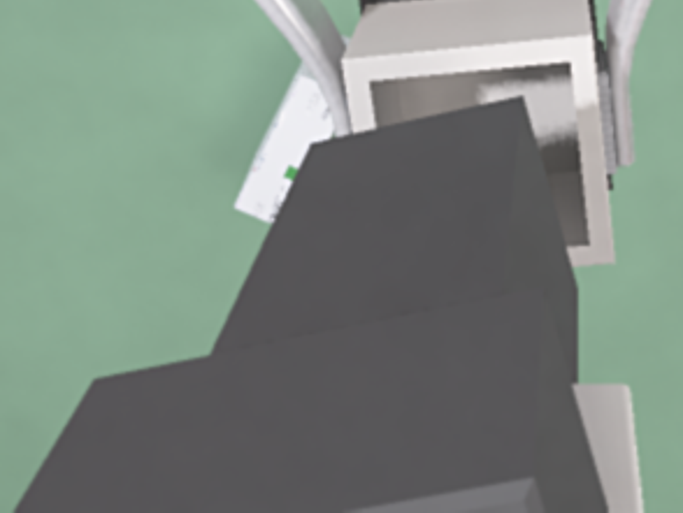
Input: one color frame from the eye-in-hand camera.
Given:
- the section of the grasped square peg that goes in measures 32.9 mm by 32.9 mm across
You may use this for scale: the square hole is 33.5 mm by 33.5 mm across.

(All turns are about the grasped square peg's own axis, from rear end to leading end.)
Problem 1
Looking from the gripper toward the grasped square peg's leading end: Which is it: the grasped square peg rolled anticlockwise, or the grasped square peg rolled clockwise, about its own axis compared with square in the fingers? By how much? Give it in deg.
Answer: anticlockwise, 15°
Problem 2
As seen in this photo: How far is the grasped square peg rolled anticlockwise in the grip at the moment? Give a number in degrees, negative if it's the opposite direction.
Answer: 15
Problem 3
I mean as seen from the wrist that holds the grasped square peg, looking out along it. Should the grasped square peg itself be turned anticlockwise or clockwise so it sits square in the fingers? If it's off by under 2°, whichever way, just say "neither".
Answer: clockwise
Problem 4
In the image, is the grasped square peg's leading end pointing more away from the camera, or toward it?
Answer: away
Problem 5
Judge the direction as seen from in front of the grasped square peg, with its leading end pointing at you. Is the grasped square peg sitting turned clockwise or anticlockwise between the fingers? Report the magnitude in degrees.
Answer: clockwise, 15°
